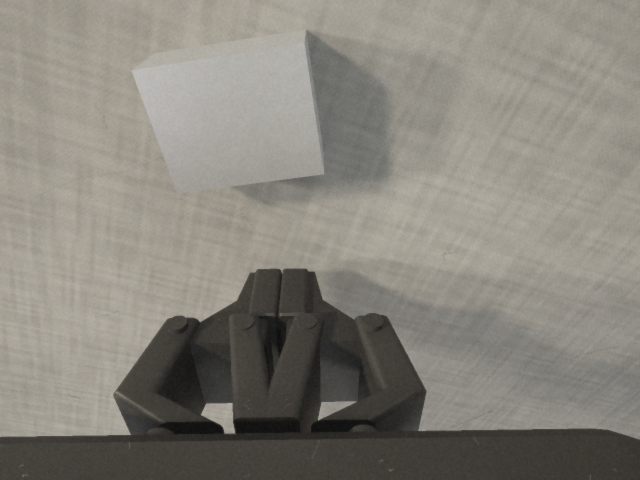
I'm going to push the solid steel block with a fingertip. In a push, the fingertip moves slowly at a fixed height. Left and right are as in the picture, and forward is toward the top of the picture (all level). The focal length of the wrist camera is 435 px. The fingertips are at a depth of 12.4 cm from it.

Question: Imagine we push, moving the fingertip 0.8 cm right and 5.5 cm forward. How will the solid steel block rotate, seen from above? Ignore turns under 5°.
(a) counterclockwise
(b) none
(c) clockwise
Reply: a

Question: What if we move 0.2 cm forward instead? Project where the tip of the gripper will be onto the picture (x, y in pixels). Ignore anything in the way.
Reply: [284, 296]
